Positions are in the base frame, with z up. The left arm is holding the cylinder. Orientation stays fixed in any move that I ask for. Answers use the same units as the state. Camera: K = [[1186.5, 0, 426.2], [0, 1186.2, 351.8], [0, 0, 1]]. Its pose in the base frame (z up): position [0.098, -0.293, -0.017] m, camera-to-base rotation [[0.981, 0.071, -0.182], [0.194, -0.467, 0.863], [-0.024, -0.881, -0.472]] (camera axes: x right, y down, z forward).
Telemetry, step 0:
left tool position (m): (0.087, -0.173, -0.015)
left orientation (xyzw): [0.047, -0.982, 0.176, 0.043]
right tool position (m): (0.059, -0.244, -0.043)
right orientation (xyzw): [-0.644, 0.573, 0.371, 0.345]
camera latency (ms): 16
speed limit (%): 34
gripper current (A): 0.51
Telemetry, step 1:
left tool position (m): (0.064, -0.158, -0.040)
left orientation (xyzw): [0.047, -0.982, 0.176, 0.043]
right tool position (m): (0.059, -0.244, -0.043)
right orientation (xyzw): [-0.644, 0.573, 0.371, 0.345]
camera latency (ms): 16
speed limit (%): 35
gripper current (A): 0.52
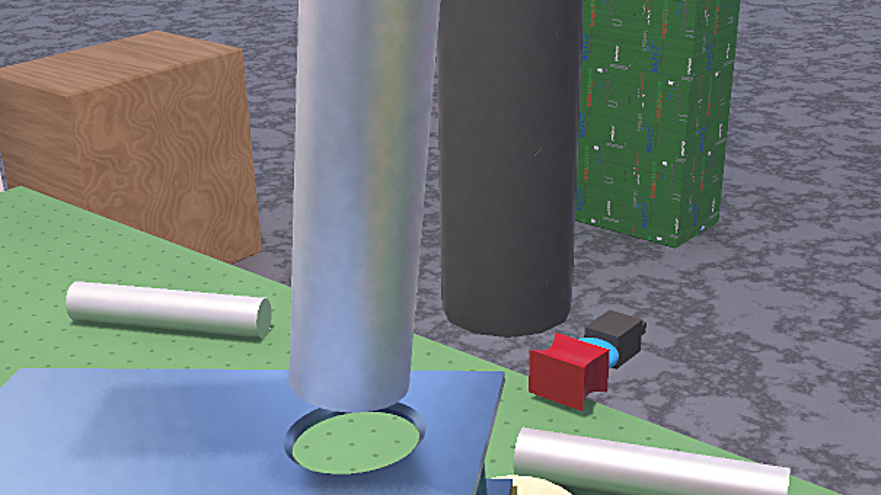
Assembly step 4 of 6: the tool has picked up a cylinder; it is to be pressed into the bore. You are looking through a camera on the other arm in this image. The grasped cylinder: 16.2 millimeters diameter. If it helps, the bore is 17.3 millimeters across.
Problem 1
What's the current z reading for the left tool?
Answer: -0.040 m
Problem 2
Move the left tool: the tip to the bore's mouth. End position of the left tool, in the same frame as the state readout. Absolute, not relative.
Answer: (0.065, -0.162, -0.046)
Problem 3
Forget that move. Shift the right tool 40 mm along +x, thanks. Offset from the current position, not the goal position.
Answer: (0.040, 0.000, 0.000)
